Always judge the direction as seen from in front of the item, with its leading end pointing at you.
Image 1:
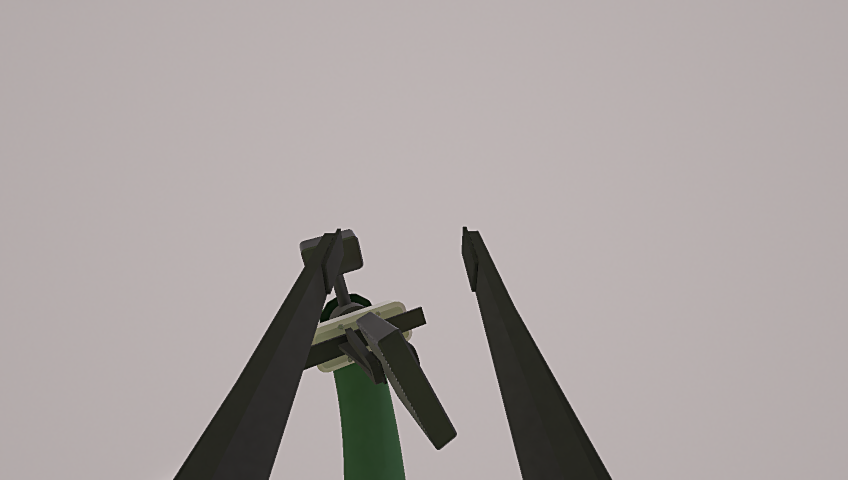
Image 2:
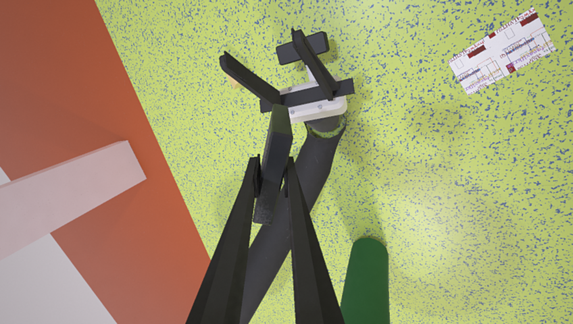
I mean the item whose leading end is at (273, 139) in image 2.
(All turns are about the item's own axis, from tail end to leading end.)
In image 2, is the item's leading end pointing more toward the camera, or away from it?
away

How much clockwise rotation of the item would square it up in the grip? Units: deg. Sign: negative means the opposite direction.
13
